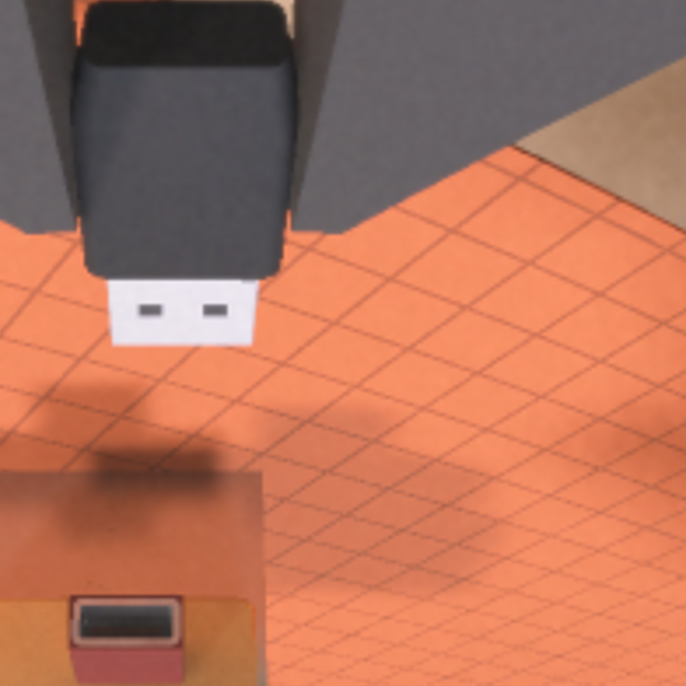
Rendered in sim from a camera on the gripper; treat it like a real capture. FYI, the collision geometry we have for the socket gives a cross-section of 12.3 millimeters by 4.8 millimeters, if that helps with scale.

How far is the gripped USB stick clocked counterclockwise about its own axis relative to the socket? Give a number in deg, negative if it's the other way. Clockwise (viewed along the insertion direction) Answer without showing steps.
0.0
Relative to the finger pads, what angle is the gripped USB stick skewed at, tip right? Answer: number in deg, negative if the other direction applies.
-0.4
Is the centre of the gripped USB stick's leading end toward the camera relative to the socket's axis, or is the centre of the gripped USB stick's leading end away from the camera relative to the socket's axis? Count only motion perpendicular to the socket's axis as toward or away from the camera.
Away
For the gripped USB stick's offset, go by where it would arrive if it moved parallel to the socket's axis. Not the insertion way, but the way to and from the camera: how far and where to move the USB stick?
1.4 mm closer to the camera
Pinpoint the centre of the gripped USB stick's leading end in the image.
[182, 324]
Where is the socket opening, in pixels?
[126, 622]
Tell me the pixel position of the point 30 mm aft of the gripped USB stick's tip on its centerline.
[184, 92]
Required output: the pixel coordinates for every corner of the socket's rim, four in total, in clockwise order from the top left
[80, 605], [173, 605], [173, 639], [79, 639]
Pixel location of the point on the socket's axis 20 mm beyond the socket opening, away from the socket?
[119, 563]
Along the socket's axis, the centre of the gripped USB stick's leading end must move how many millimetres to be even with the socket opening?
69.4 mm
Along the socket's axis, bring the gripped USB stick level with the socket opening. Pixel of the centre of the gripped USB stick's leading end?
[182, 608]
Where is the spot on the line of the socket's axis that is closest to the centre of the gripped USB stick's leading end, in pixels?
[95, 343]
